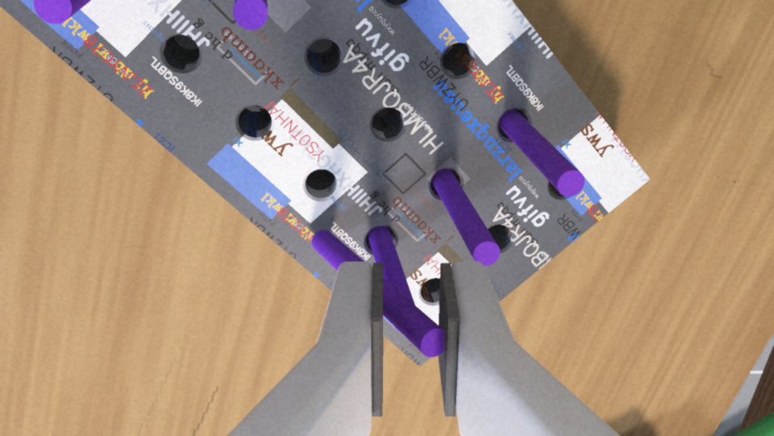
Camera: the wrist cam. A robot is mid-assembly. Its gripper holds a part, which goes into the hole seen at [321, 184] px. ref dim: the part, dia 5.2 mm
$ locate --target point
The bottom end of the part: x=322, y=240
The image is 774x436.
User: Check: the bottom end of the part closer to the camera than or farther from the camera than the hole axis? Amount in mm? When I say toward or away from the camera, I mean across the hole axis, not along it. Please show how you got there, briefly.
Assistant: Leading end at x=322, y=240, hole at x=321, y=184
Gap along the axis ≈ 2.6 mm
Pushed straight in, it lands at x=321, y=235
Its miss has a component of 50.0 px farther from the camera
Scale that way ≈ 4.04 px/mm
Offset = 50.0 / 4.04 = 12.4 mm
Answer: 12.4 mm farther
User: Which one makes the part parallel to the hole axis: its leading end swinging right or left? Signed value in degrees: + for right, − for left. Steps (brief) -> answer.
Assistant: Leading end at x=322, y=240
50 mm back along its center line: x=428, y=337
If it were straight, that would be at x=345, y=380
The difference has a component of 89.8 px right
At about 6.07 px/mm, that's 89.8 / 6.07 = 14.8 mm
Its back end leans asin(14.8 / 50) = 17° that way, so its leading end points left
Answer: 17
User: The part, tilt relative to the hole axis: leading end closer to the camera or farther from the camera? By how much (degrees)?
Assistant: 4 deg farther
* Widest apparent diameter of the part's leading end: 23 px
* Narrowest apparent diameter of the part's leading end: 20 px
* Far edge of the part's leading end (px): x=324, y=250
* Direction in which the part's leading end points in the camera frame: [-0.43, -0.30, 0.85]
